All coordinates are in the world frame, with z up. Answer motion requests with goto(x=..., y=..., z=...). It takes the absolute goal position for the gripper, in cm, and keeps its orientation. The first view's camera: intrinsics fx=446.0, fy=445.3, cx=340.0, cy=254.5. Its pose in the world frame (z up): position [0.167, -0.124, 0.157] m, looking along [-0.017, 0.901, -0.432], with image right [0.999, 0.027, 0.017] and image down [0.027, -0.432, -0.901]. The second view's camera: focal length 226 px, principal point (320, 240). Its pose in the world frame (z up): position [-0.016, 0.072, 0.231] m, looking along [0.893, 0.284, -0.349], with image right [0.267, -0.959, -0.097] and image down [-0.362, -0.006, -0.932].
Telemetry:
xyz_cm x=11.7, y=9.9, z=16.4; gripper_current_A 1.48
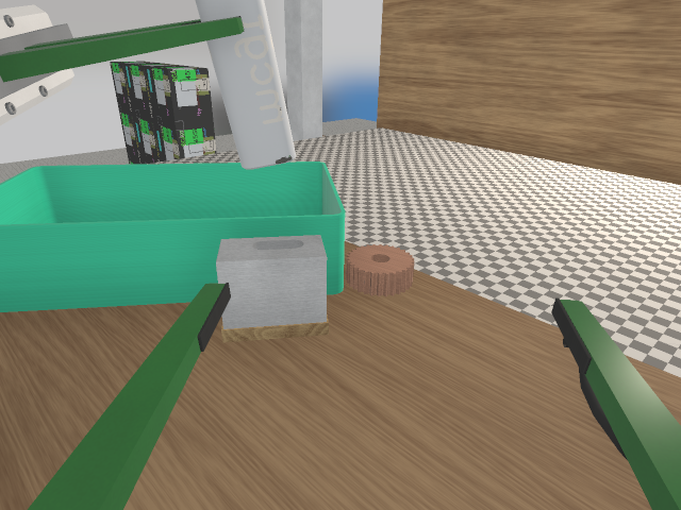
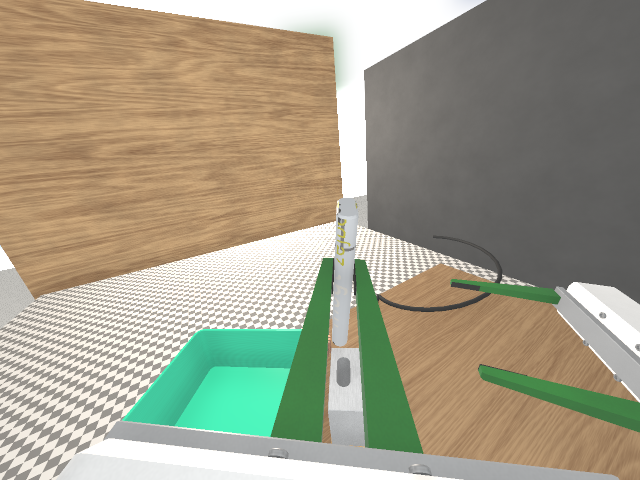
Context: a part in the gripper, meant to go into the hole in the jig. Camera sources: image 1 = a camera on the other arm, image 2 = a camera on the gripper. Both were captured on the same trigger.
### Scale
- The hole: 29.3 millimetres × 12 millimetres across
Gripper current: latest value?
1.48 A

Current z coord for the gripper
16.4

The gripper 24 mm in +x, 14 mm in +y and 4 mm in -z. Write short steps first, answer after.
Now at x=11.7, y=9.9, z=16.4
Move by x=2.4, y=1.4, z=-0.4
x: 11.7 + 2.4 = 14.1
y: 9.9 + 1.4 = 11.3
z: 16.4 - 0.4 = 16.0
Answer: goto(x=14.1, y=11.3, z=16.0)
